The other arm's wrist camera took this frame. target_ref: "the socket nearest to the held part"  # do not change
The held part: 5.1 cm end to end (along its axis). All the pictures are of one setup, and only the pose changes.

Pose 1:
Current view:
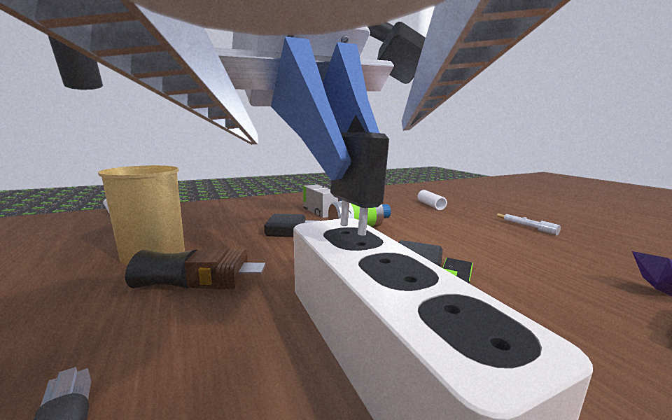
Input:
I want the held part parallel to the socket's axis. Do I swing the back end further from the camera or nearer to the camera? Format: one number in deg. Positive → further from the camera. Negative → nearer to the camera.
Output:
-3
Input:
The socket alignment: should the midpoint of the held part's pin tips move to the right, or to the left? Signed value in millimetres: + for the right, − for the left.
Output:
0
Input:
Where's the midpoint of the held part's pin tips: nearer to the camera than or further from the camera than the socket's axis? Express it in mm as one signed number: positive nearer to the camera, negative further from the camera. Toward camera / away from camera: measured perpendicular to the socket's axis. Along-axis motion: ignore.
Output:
6
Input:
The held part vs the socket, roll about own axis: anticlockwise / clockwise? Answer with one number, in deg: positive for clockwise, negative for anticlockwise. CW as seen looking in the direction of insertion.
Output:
-2
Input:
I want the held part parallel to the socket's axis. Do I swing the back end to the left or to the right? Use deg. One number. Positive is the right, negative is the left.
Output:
-2
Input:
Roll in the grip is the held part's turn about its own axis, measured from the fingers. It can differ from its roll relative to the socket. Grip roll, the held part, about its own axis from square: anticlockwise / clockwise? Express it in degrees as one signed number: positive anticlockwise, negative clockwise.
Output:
-3
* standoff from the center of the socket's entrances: 6 mm

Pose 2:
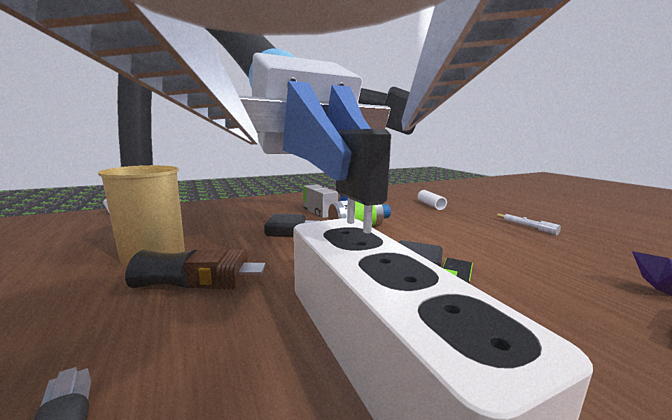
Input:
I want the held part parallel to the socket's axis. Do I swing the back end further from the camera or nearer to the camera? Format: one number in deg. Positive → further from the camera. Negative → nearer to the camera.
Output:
-2
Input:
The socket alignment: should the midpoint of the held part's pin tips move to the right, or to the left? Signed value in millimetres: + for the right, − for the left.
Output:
-3
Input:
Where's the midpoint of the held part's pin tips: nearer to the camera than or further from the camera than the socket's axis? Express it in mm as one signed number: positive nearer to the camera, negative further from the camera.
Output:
6
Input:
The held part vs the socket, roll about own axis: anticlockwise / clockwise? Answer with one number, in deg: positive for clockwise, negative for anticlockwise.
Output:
1
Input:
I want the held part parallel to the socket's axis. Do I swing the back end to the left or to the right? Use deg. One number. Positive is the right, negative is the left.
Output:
0
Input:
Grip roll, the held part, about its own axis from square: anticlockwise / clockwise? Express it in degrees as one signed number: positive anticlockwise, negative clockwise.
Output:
-1
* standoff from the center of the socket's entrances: 8 mm

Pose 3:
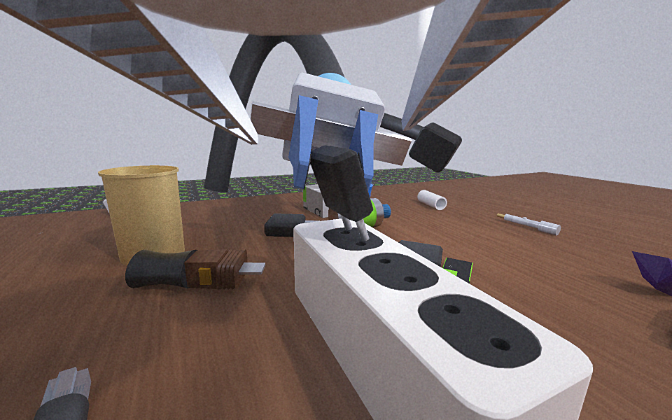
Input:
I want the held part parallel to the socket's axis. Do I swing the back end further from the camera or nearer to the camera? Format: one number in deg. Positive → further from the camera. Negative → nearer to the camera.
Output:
11
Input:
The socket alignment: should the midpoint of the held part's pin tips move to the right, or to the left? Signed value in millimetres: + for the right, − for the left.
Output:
-3
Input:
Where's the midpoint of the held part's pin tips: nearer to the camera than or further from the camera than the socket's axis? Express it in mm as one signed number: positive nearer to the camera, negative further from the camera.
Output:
-4
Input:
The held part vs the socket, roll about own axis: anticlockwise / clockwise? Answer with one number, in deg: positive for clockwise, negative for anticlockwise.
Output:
-1
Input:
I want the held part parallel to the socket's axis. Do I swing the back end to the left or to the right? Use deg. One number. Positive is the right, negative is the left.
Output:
18
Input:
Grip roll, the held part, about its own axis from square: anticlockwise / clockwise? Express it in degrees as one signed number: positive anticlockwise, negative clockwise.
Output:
23
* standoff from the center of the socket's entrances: 1 mm

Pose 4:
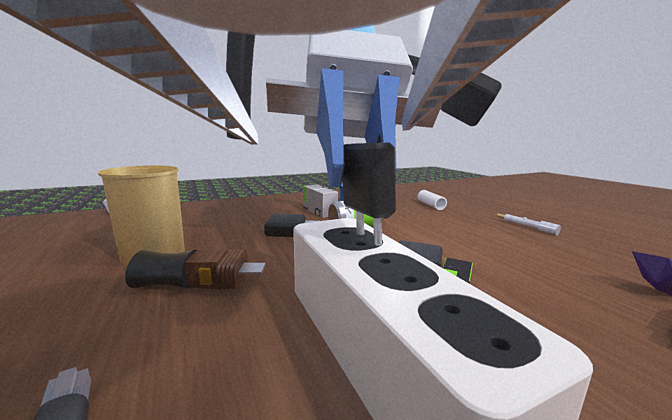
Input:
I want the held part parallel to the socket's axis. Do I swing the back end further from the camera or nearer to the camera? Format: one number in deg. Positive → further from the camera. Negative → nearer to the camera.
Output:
-2
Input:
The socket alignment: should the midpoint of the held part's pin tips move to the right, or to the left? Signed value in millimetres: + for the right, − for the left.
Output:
-9
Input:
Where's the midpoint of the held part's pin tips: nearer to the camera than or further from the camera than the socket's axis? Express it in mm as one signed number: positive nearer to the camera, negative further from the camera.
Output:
5
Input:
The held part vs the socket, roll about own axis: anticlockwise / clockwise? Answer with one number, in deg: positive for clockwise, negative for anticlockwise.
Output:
1
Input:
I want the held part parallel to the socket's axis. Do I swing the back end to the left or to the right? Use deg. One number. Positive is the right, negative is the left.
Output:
5
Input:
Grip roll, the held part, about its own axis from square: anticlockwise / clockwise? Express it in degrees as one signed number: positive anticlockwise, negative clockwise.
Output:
19
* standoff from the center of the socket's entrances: 2 mm

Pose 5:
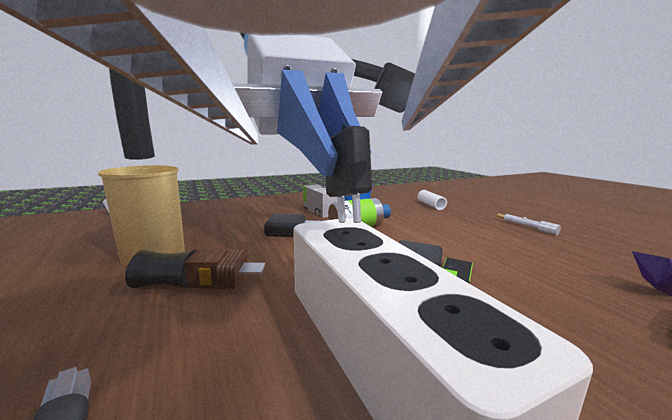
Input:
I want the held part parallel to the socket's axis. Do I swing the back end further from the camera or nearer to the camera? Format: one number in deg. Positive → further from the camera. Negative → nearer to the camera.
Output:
-16
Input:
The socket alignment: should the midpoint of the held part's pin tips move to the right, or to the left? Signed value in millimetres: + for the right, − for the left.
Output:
2
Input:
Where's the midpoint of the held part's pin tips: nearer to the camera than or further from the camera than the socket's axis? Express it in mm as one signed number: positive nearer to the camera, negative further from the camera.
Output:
-5
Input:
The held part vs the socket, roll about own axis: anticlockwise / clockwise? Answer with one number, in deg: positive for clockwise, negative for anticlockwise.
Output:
0
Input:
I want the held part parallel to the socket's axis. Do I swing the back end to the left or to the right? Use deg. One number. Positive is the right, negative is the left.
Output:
5
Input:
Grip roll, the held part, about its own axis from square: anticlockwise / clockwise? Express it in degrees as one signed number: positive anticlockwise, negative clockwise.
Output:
1
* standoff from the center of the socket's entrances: 7 mm

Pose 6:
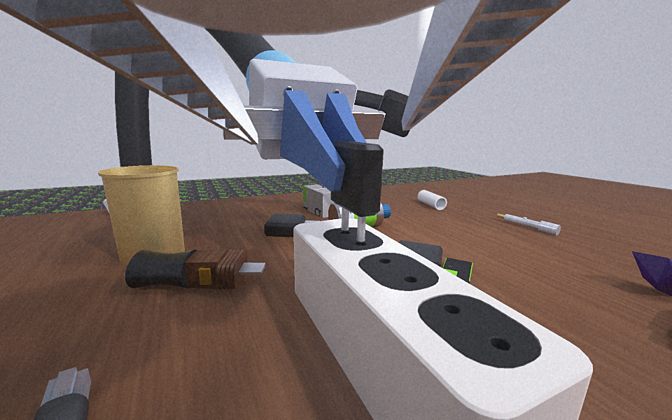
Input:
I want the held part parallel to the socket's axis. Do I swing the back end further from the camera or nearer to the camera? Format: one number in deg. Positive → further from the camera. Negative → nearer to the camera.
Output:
0
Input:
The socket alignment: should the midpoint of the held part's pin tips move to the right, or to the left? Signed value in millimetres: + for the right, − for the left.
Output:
0
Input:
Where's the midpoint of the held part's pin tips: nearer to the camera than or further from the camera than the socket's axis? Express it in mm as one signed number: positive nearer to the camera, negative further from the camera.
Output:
0
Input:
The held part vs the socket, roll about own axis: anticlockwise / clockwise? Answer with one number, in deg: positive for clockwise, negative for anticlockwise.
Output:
0
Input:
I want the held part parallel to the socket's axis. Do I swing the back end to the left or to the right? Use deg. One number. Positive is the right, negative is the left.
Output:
0
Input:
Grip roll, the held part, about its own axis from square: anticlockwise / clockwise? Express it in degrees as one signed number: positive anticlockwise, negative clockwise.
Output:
0
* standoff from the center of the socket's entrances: 1 mm

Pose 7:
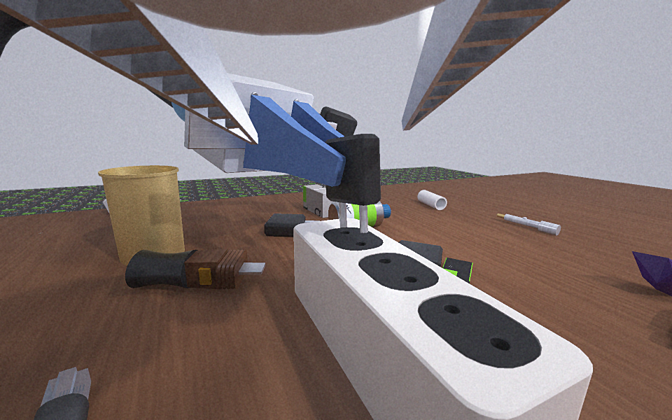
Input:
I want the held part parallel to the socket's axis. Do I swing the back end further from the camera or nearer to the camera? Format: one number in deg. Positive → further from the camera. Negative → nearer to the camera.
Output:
-7
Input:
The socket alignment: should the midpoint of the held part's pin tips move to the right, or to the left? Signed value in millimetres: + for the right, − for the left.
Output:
0
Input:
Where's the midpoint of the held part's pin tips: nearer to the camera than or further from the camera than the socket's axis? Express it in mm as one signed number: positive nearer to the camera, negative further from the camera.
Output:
0
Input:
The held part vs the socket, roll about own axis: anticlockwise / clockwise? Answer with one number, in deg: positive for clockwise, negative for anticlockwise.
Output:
-9
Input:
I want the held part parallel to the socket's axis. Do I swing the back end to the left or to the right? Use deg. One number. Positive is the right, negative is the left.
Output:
4
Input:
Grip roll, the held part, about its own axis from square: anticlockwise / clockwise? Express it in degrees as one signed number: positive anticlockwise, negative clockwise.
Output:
-14
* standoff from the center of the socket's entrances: 4 mm

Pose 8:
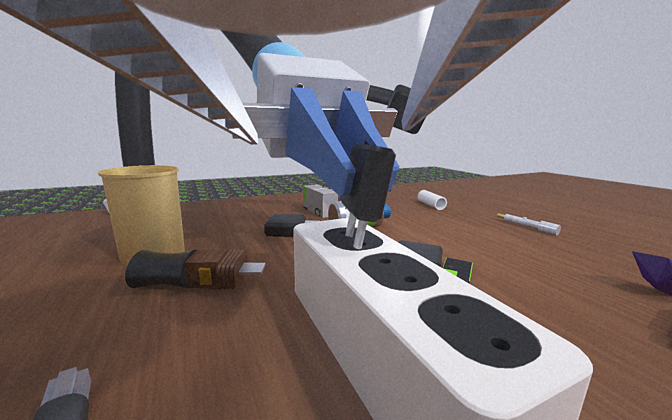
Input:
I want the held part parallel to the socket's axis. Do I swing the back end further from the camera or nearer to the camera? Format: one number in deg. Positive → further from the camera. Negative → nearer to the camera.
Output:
-5
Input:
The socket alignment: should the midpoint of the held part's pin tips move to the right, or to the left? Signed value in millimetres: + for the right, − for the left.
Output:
0
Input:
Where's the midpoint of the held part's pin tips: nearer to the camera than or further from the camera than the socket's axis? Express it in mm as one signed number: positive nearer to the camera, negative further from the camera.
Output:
9
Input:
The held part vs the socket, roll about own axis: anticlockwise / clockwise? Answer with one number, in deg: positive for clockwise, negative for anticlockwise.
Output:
14
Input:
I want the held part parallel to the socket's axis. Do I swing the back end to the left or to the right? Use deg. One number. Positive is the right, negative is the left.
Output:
-10
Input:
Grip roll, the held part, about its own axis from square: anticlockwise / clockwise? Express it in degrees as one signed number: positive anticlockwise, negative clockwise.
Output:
-14
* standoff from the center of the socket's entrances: 1 mm
